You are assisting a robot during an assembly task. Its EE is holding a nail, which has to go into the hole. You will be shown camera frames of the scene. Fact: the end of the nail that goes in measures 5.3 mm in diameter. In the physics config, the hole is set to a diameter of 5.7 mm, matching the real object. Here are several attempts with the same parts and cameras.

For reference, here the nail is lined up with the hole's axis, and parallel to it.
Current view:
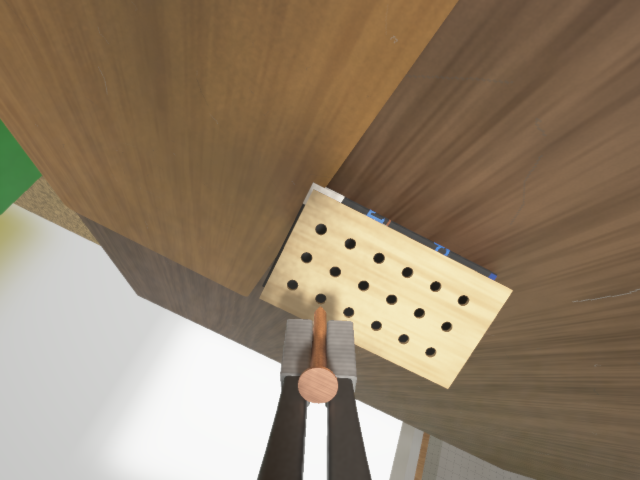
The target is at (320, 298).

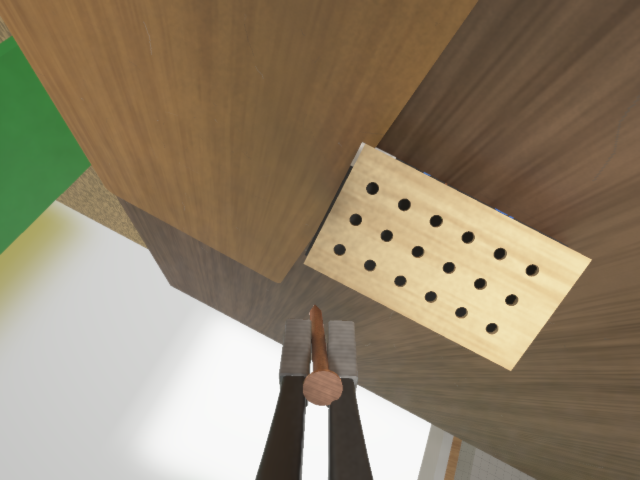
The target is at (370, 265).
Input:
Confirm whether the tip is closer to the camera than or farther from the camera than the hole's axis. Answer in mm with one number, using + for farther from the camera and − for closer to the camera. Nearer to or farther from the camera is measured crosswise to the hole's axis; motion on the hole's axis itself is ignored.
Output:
21
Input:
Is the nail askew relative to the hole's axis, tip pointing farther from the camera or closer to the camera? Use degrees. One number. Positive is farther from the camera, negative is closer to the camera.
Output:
-1
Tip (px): (315, 305)

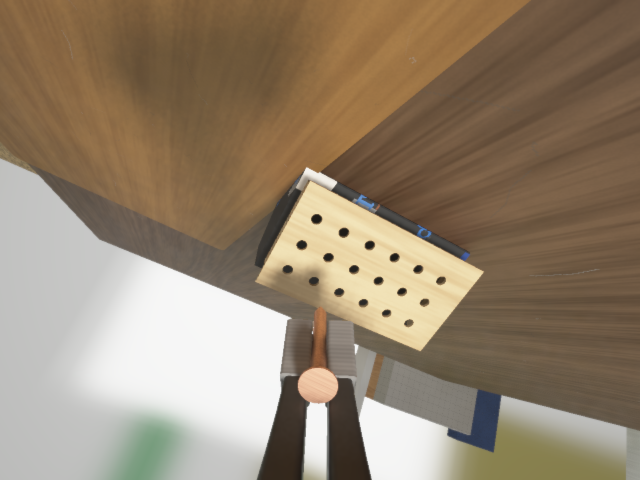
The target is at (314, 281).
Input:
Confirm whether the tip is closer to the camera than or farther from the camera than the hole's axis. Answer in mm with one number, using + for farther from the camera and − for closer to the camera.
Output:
0
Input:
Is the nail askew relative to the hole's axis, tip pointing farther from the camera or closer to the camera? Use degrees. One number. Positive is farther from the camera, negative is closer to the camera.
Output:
12
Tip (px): (320, 307)

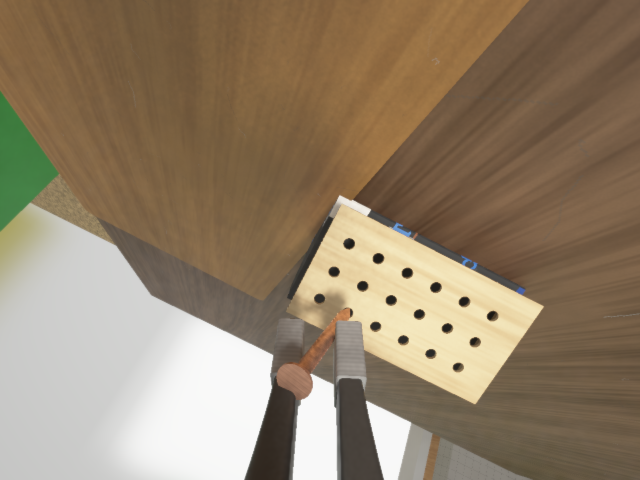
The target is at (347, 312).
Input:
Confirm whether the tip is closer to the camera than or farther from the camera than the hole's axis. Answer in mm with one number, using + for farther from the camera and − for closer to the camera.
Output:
-7
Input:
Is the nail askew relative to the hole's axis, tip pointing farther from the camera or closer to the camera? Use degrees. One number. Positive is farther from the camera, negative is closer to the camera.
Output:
2
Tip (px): (349, 308)

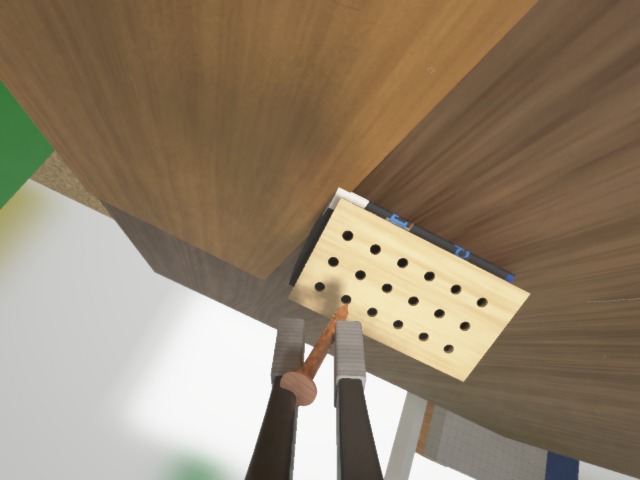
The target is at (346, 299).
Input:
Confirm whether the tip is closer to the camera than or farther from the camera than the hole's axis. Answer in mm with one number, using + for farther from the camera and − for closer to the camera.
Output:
-8
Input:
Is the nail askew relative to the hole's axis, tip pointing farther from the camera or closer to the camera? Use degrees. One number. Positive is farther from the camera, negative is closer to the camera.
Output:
2
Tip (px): (347, 305)

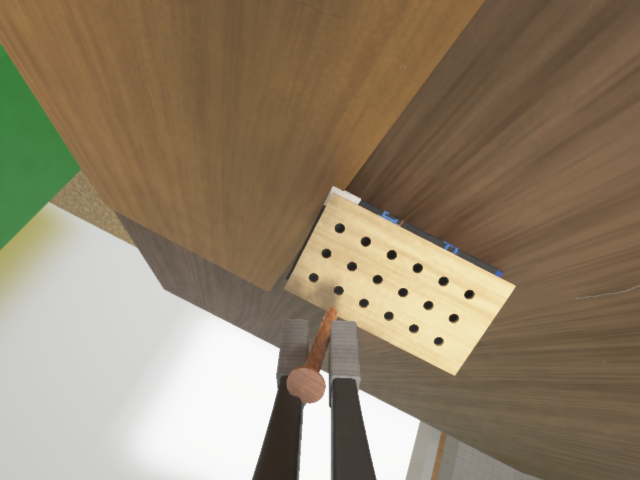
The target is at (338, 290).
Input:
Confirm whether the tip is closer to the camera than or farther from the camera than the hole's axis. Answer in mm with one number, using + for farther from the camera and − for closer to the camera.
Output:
-3
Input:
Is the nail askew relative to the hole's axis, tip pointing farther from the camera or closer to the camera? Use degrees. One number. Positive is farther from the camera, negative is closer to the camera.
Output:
-1
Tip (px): (334, 307)

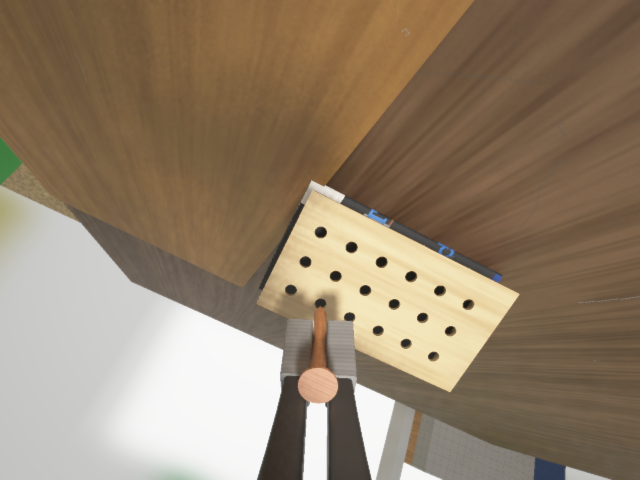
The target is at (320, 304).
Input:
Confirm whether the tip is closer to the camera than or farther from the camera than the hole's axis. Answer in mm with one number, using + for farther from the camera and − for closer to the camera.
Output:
0
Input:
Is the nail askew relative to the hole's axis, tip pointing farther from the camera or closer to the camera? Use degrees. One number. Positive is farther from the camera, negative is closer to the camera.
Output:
3
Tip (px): (320, 307)

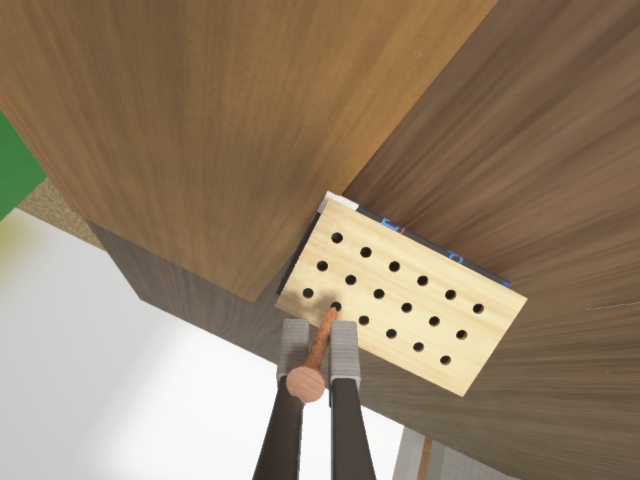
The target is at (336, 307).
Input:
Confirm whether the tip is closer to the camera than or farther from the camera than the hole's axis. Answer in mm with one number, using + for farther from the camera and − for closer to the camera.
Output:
-4
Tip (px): (334, 307)
